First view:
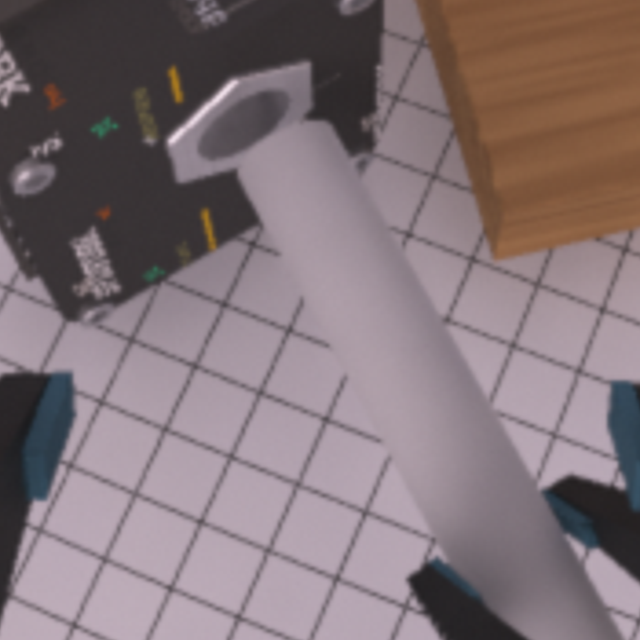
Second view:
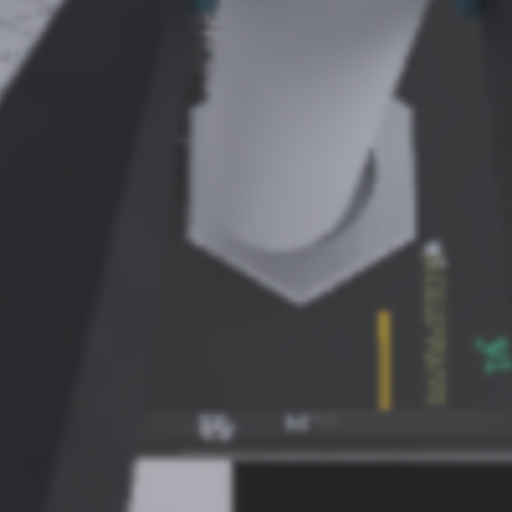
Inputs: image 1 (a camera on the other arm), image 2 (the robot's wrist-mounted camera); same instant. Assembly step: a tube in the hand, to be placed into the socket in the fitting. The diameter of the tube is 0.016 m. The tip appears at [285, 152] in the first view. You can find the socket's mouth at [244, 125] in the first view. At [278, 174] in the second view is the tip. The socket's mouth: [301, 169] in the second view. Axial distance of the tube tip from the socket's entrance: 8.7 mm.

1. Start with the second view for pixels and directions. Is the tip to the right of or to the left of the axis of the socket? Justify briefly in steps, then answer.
Tip at [278, 174], socket at [301, 169]
Gap along the axis ≈ 8.7 mm
Pushed straight in, it lands at [280, 195]
Its miss has a component of 22.6 px left
Scale that way ≈ 9.06 px/mm
Offset = 22.6 / 9.06 = 2.5 mm
So: left
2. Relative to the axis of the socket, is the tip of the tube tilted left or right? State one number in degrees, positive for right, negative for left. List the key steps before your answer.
Tip at [278, 174]
50 mm back along its center line: [318, 7]
If it were straight, that would be at [264, 5]
The difference has a component of 54.3 px right
At about 12.41 px/mm, that's 54.3 / 12.41 = 4.4 mm
Its back end leans asin(4.4 / 50) = 5° that way, so its tip points left
So: -5
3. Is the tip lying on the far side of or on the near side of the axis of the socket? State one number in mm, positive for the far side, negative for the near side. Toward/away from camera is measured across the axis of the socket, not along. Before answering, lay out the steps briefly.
The second view: tip at [278, 174], socket at [301, 169]
The first view: tip at [285, 152], socket at [244, 125]
Let g be the gap along the axis, d the offset away from the second view's camera, and s the offset to the right in the second view
s ≈ -2.5 mm
In the second view it looks -0.3 mm out along the axis: 0.27 g + 0.96 d + 0.02 s = -0.3
In the first view it looks 6.9 mm out along the axis: 0.91 g + 0.42 d - 0.05 s = 6.9
Solving: g = 8.7 mm, d = -2.7 mm
So: -2.7
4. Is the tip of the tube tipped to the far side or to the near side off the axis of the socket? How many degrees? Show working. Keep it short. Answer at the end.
Tip at [278, 174]
50 mm back along its center line: [318, 7]
If it were straight, that would be at [264, 5]
The difference has a component of 5.0 px to the near side
At about 11.73 px/mm, that's 5.0 / 11.73 = 0.4 mm
Its back end leans asin(0.4 / 50) = 0° that way
So: 0°
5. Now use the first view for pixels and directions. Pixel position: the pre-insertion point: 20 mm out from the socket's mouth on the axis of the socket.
[312, 226]
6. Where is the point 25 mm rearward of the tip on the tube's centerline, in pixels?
[362, 290]
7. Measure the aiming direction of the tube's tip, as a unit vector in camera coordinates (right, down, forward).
[-0.46, -0.82, 0.33]
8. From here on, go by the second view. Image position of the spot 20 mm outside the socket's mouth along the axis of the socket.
[299, 115]
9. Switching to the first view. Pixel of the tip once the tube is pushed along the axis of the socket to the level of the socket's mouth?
[255, 109]
